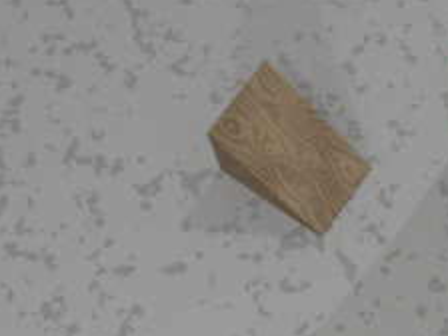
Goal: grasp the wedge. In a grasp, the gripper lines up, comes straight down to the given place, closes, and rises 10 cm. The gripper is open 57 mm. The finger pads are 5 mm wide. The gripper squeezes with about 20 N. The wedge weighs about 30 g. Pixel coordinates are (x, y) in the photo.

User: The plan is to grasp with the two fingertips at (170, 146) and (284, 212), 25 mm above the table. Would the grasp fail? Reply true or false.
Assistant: true
